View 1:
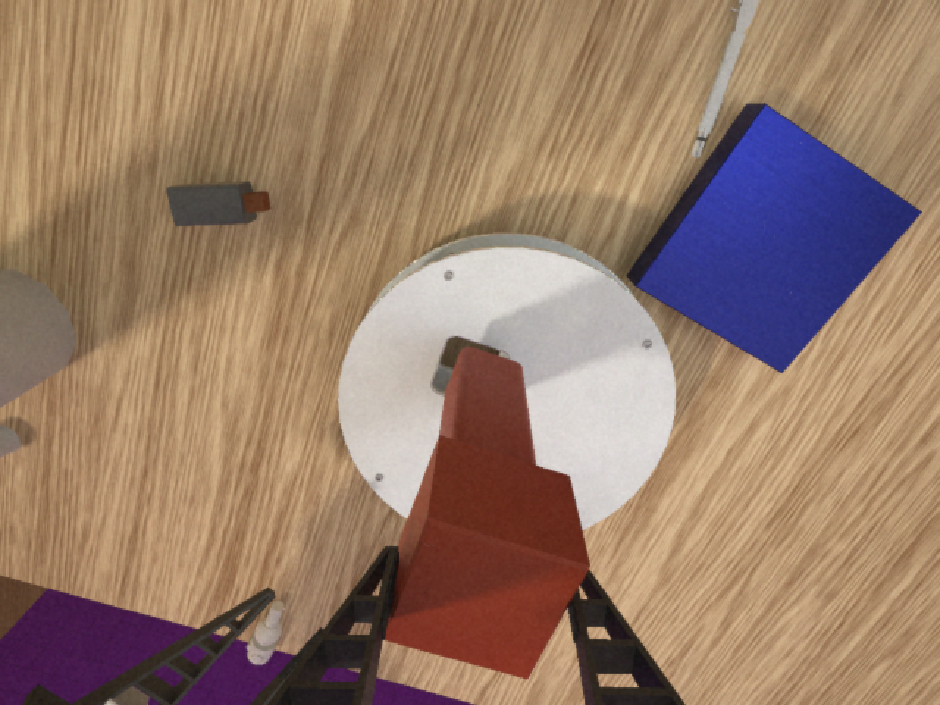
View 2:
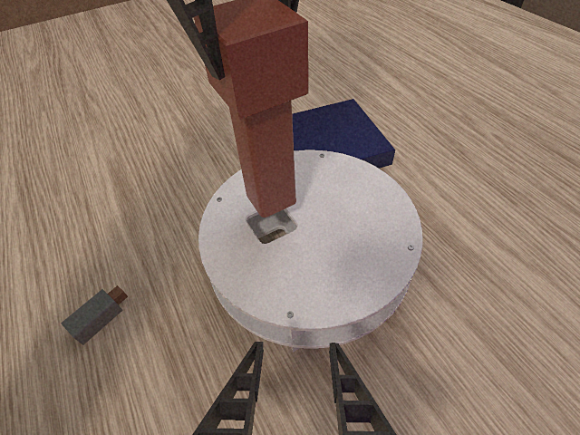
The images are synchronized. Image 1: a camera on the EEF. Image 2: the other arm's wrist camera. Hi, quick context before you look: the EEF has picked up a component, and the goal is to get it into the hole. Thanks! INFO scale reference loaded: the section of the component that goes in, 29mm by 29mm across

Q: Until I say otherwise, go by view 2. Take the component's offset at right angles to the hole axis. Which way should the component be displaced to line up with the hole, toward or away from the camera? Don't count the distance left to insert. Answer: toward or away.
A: toward
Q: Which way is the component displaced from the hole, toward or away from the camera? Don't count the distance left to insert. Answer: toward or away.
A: away
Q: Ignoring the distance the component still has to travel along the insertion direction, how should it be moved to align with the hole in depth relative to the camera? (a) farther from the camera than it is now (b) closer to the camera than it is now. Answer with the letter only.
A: b
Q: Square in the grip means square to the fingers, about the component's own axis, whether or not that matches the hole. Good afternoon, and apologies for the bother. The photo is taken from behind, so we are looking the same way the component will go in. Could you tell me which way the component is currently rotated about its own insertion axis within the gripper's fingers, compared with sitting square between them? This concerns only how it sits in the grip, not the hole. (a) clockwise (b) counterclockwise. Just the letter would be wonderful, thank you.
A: a
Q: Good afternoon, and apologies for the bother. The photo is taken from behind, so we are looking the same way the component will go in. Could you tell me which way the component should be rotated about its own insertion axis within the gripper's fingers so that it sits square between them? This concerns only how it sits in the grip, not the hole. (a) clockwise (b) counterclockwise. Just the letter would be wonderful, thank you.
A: b
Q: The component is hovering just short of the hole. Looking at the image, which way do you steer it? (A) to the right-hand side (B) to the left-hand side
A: B
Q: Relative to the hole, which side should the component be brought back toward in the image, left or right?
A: Left
